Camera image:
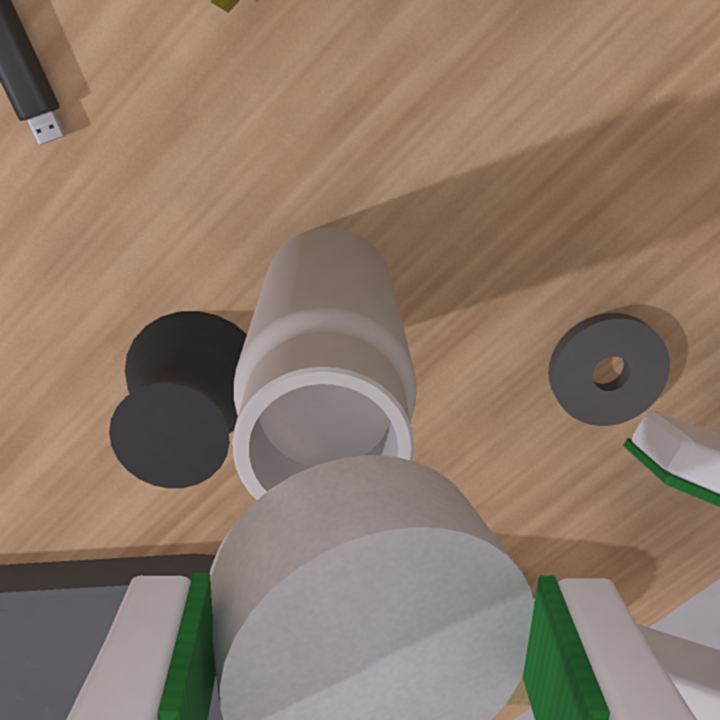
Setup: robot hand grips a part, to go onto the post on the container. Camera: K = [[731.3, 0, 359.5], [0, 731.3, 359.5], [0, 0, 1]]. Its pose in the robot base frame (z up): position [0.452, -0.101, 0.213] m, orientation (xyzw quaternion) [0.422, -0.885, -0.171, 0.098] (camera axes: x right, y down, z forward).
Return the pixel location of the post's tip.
(323, 452)

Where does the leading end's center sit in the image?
(350, 578)

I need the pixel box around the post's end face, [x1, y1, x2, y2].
[236, 372, 410, 524]

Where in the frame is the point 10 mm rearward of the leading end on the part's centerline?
(372, 631)

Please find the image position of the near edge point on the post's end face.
(323, 372)

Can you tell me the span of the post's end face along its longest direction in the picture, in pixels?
174 px

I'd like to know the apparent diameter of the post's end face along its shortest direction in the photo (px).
152 px

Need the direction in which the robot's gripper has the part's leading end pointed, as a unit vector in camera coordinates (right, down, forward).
[-0.27, -0.37, 0.89]

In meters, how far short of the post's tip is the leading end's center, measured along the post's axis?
0.0354 m

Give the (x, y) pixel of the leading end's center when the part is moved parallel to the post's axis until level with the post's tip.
(346, 447)

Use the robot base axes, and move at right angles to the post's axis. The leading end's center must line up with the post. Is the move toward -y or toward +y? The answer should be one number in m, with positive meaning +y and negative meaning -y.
0.0037

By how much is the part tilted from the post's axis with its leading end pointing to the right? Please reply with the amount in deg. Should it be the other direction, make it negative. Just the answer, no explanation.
-14

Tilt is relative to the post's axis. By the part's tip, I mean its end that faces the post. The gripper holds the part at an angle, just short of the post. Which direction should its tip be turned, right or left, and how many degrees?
Right, 14 degrees

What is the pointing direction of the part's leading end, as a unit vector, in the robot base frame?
[0.16, 0.19, -0.97]

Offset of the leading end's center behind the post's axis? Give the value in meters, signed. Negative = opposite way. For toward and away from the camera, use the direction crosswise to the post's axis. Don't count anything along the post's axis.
-0.0009

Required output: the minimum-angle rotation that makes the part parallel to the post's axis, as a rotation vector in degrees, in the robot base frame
[-11, 9, 0]
